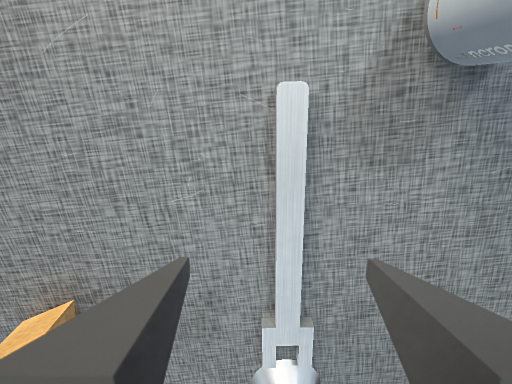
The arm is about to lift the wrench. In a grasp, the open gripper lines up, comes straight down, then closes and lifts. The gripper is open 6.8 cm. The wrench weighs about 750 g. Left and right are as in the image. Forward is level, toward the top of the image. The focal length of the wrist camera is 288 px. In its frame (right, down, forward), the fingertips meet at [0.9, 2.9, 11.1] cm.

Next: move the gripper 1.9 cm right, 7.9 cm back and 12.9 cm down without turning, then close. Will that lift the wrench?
Yes

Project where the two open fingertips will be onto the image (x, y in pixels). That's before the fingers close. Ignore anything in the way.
[247, 257] and [323, 258]

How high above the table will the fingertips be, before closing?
0.6 cm
